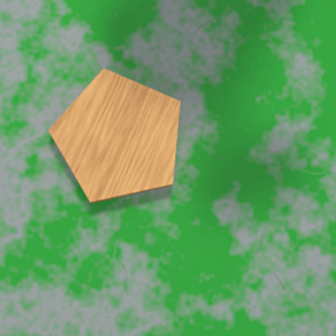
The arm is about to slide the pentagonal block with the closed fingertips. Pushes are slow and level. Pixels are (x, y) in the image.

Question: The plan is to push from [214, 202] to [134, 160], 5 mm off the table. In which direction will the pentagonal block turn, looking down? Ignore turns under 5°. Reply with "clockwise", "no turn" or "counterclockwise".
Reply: clockwise
